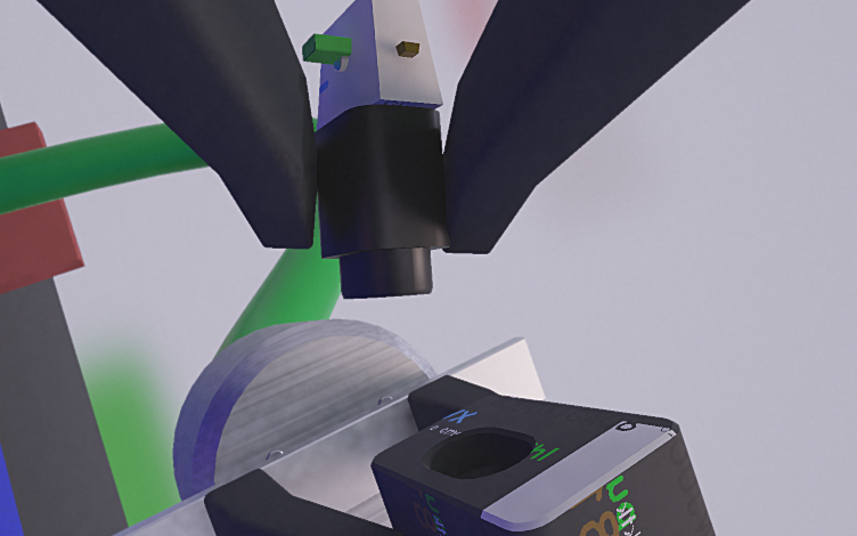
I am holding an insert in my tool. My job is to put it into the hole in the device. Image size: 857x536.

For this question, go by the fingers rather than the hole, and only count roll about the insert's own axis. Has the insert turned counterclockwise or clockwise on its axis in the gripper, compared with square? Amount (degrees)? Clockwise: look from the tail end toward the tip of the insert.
counterclockwise, 26 deg

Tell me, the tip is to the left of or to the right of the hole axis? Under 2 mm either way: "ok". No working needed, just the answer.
left

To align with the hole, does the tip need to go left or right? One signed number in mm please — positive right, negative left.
5.1

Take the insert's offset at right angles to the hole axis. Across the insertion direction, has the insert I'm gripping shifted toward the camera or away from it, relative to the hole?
It has shifted toward the camera.

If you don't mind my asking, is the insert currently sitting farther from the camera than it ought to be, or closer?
closer

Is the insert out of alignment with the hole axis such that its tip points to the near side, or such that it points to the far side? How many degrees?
near side, 5 deg

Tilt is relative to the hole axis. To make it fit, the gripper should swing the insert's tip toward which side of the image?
Right

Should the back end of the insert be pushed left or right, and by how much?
Left, 15°

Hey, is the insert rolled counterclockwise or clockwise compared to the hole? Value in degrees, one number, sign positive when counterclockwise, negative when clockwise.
1

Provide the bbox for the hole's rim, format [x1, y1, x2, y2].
[425, 428, 531, 476]

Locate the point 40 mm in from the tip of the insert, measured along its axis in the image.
[368, 32]

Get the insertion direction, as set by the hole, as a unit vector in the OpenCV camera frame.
[0.33, 0.94, 0.04]

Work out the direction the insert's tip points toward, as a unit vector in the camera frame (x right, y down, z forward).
[0.07, 1.00, -0.05]

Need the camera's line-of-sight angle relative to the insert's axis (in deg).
89 deg

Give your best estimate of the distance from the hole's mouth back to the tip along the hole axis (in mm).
27.3 mm

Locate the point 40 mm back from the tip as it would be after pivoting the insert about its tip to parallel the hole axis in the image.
[295, 38]

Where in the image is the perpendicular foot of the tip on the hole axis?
[417, 283]
